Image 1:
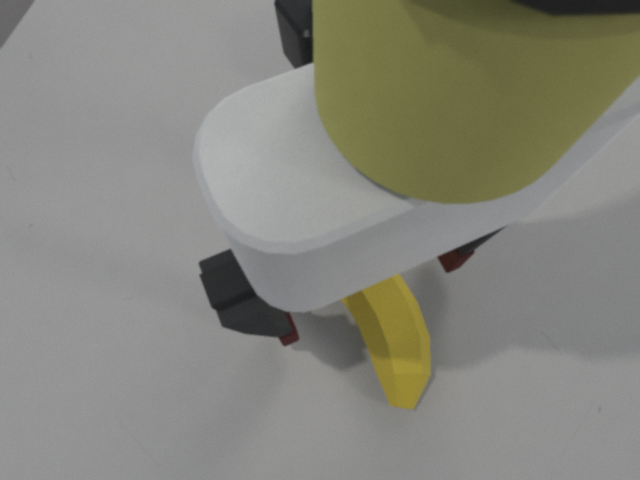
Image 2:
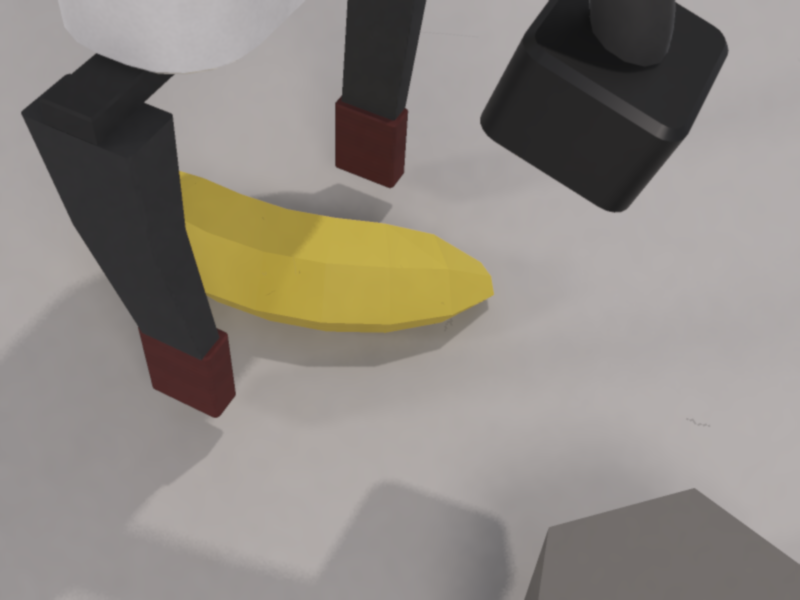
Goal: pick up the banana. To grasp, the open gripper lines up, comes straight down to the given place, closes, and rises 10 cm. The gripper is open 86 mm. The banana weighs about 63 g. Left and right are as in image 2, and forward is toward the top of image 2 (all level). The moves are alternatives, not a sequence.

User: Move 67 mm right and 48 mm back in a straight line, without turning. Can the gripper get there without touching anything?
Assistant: Yes.

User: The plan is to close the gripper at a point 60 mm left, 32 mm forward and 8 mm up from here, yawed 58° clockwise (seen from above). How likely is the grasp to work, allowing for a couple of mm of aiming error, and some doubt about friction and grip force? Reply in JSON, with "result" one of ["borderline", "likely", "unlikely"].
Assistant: {"result": "unlikely"}

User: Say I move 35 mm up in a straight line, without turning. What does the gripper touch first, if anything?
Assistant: Nothing
